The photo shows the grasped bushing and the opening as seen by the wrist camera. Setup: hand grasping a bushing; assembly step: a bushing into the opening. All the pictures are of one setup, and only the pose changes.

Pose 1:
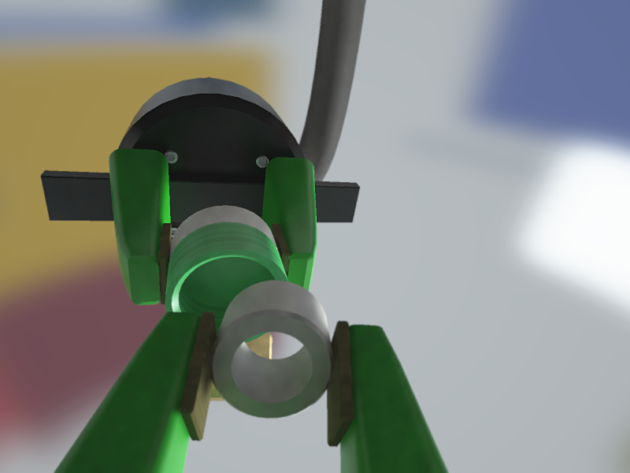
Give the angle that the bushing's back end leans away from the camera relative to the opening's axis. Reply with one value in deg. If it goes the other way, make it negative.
-16.7
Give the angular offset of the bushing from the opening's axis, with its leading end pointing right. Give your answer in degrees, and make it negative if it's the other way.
10.0
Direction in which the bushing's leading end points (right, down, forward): [-0.06, -0.26, 0.96]

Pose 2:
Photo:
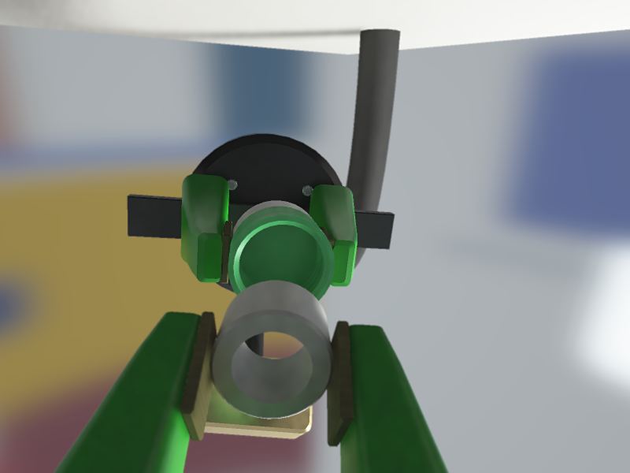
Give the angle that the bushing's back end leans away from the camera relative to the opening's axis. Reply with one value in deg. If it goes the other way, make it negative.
-1.5
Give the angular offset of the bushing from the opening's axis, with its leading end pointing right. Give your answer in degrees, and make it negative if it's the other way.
6.7
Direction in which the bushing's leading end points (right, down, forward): [-0.06, -0.26, 0.96]

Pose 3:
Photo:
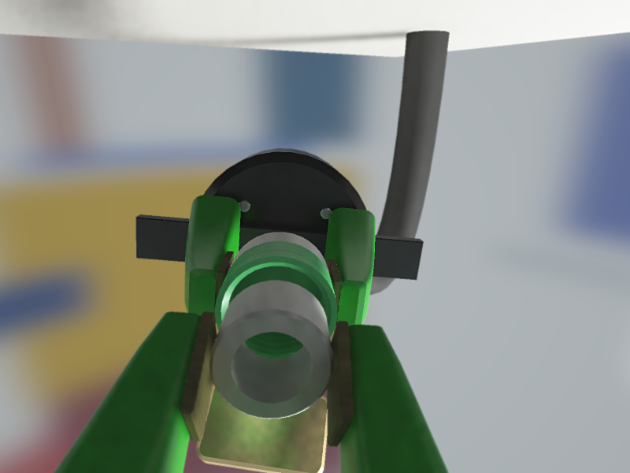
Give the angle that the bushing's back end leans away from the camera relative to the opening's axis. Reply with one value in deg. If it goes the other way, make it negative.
0.0
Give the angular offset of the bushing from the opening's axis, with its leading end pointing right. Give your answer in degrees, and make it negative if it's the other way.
0.0
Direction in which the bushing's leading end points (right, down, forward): [-0.06, -0.26, 0.96]
